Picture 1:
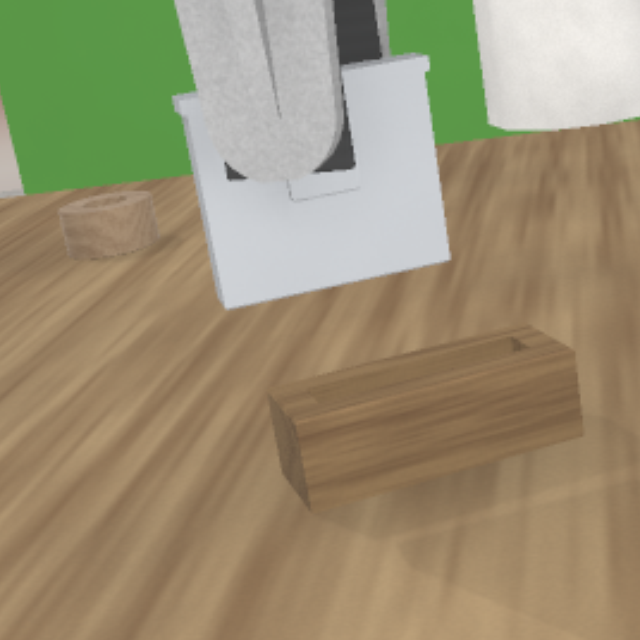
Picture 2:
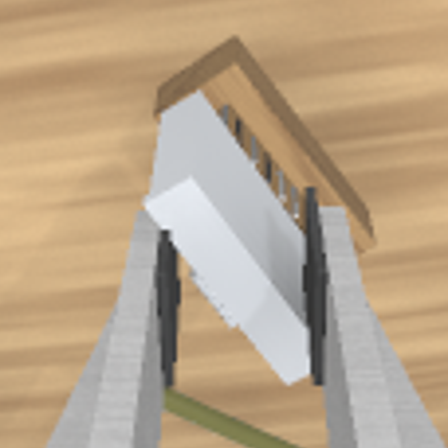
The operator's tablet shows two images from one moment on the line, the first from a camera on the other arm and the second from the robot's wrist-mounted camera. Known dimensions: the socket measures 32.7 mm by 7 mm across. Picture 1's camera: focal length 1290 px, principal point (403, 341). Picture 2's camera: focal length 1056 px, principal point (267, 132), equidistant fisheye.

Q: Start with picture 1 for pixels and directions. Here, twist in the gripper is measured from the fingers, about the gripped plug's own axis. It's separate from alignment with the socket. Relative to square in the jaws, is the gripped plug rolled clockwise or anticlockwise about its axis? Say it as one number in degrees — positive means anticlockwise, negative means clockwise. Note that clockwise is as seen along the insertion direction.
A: +32
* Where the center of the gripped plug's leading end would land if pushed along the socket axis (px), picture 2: (239, 138)
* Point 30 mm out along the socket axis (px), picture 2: (274, 283)
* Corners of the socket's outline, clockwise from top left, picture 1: (305, 389), (510, 336), (530, 347), (319, 403)
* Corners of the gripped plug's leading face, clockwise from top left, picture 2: (161, 111), (200, 89), (313, 248), (277, 267)
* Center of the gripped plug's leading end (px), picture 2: (240, 182)
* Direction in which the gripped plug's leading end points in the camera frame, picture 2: [-0.03, -0.43, 0.90]
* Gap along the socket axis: 15.5 mm
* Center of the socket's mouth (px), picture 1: (418, 368)
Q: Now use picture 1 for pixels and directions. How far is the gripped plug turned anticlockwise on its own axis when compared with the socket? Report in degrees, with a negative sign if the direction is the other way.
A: -3
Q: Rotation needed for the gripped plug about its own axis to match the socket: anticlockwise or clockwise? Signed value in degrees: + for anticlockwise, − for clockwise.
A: +3
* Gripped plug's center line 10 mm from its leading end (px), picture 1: (323, 211)
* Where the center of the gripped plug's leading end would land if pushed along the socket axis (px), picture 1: (352, 382)
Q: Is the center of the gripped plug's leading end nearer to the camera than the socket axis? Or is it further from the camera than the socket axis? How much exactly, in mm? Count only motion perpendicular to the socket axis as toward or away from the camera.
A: Nearer, 1.7 mm
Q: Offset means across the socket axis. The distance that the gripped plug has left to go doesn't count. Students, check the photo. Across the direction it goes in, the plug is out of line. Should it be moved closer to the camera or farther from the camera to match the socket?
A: Farther
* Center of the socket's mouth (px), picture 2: (268, 185)
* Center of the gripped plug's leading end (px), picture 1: (334, 280)
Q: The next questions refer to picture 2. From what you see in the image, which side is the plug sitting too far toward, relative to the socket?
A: The left
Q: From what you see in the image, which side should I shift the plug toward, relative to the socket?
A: The right
